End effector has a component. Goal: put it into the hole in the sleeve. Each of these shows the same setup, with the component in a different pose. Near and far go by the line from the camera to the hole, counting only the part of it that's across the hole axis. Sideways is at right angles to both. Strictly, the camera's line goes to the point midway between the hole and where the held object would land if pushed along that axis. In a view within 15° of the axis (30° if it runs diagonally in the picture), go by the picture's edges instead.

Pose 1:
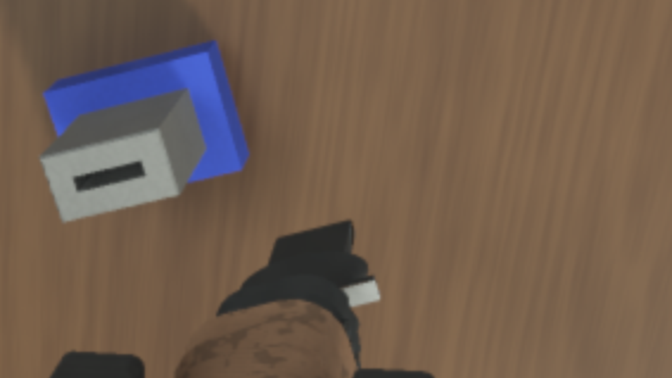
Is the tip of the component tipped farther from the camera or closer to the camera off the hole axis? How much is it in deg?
0°
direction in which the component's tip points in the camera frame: [0.05, -0.48, 0.88]

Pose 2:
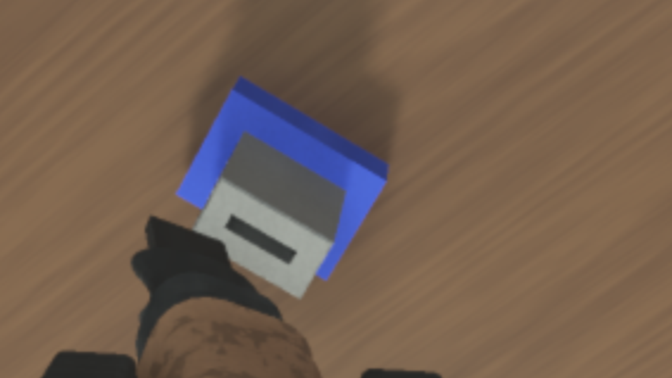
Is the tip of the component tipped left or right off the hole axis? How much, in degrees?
left, 13°
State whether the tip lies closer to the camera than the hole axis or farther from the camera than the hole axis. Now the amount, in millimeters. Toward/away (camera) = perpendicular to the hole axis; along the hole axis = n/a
closer, 2 mm
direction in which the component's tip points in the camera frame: [-0.19, -0.47, 0.86]

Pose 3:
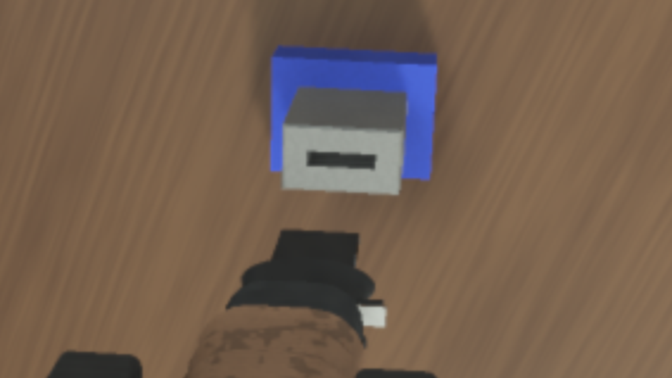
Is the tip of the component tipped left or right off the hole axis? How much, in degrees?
0°
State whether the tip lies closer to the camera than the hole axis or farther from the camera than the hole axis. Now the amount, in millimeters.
0 mm
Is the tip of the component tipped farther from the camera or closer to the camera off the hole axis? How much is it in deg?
0°
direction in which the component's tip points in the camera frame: [0.05, -0.47, 0.88]

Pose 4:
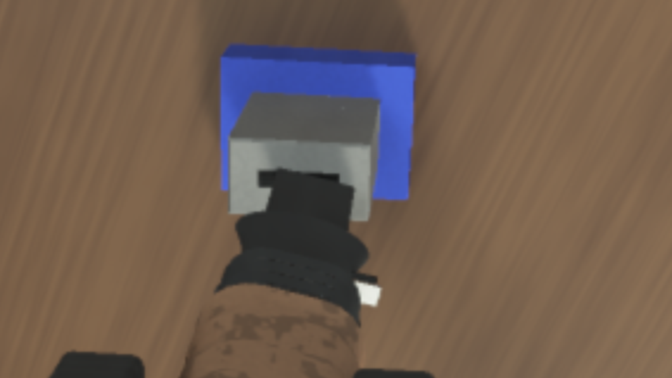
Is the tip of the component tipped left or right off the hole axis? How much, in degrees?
left, 2°
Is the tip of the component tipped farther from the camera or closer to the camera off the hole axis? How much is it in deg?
closer, 6°
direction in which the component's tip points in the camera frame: [0.05, -0.57, 0.82]
